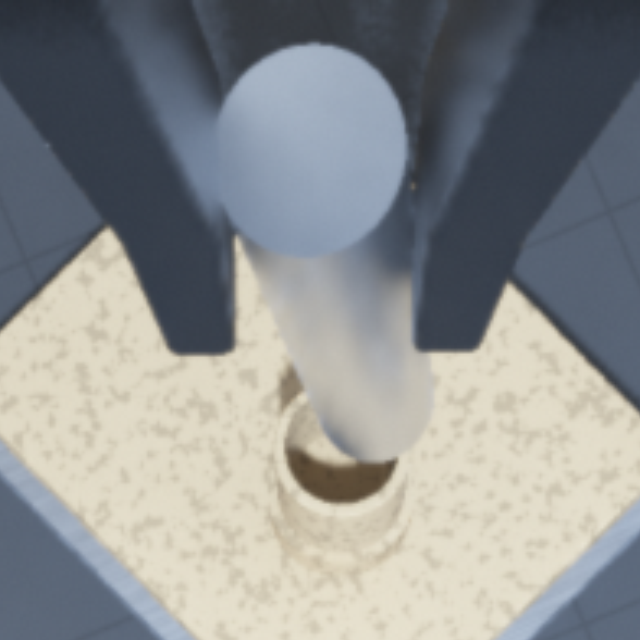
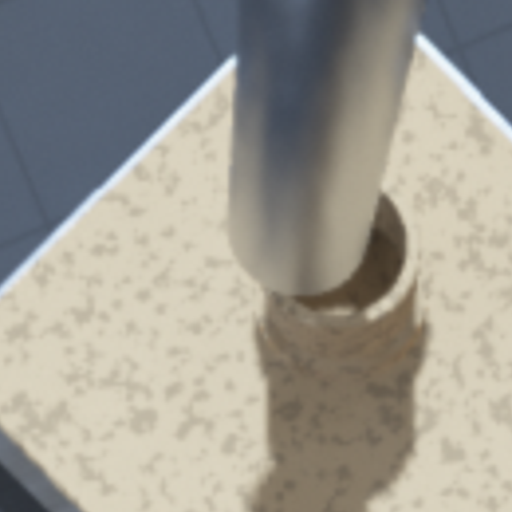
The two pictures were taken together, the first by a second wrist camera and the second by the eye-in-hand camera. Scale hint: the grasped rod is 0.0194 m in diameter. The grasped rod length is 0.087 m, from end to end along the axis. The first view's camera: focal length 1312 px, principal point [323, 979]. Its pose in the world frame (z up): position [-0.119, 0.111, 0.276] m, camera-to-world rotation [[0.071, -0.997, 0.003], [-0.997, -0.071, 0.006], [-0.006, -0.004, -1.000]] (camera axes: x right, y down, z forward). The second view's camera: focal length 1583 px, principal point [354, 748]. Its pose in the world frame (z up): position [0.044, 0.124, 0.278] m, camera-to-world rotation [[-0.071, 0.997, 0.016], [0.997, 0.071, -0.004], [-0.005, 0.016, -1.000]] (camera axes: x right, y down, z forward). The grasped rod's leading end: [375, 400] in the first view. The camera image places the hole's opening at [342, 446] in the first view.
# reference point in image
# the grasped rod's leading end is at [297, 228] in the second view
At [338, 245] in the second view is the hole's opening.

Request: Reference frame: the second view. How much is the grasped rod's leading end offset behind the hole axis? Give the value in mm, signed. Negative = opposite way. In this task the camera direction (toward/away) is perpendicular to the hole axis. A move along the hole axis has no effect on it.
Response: -1
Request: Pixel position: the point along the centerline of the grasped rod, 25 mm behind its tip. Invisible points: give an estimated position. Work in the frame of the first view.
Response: [362, 352]
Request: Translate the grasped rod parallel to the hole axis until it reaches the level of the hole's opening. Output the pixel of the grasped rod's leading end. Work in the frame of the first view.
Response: [372, 435]
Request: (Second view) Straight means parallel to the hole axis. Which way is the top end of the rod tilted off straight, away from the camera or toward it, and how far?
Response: Away from the camera, 8 degrees
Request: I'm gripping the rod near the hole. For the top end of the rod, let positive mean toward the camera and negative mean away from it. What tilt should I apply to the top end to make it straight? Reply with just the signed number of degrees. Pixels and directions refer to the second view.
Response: 8
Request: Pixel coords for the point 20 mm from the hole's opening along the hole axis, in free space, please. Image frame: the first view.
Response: [343, 395]
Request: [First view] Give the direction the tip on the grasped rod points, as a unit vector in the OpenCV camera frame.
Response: [0.11, -0.15, 0.98]
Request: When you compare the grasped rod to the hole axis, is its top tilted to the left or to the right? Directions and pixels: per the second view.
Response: right
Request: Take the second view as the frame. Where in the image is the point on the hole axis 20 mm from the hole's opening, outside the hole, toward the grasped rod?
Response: [335, 199]
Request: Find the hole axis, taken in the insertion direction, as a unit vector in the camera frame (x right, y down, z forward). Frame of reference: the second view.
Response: [0.01, -0.02, 1.00]
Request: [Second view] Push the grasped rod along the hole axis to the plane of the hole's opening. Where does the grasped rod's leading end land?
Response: [301, 258]
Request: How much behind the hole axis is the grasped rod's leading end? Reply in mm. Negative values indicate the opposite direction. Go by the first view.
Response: +2
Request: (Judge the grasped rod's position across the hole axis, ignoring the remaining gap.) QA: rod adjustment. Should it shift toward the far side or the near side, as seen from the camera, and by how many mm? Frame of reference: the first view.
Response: Near side, 2 mm
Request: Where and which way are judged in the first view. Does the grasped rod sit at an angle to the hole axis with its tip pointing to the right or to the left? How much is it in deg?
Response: 6° right
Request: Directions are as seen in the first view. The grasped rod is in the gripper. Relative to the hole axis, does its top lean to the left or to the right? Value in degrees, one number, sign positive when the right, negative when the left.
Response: -6
